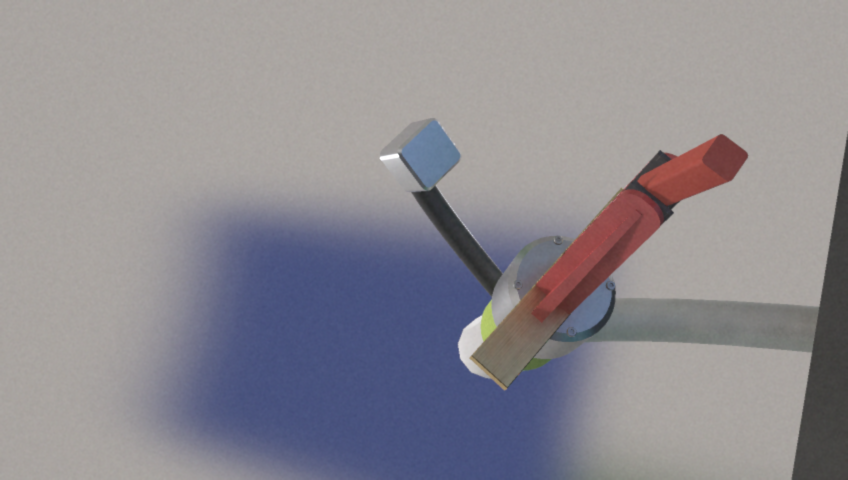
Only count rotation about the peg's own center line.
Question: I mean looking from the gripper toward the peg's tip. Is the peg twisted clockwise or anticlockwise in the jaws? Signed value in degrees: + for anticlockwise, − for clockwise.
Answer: -8

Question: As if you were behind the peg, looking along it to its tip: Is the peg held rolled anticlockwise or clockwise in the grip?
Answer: clockwise

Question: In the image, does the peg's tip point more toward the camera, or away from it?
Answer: toward

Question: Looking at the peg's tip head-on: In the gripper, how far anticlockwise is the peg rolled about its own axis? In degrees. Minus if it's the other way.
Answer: +8

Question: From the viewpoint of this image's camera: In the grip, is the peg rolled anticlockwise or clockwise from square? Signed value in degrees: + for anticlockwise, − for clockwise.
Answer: +8
